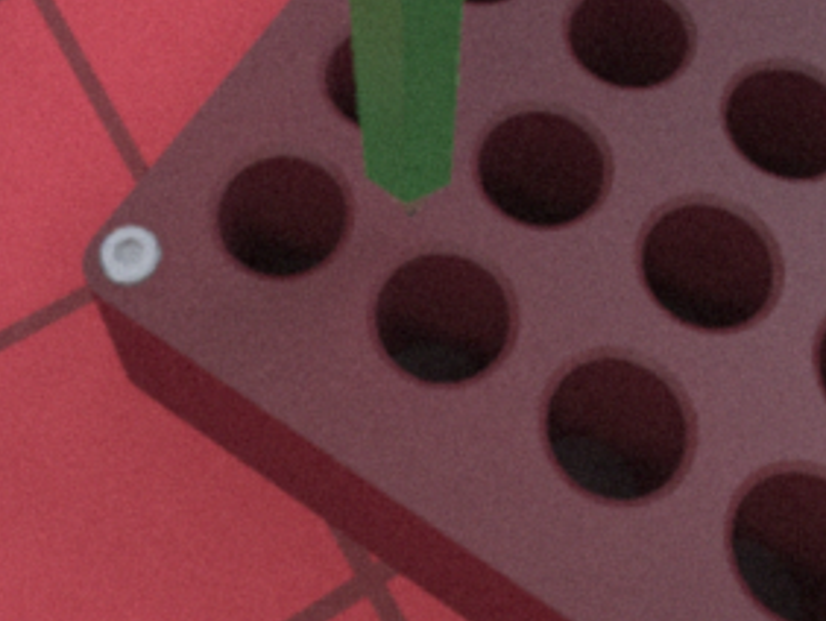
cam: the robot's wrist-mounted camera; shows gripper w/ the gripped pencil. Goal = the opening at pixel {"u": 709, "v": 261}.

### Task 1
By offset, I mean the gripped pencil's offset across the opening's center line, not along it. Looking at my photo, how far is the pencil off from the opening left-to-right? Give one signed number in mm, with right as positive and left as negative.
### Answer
-35 mm
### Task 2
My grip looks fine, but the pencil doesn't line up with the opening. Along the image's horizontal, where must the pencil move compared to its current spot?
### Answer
To the right of it.
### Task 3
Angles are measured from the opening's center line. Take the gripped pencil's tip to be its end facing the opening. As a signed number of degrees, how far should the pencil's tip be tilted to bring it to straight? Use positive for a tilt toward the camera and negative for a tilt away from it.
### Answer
+6°
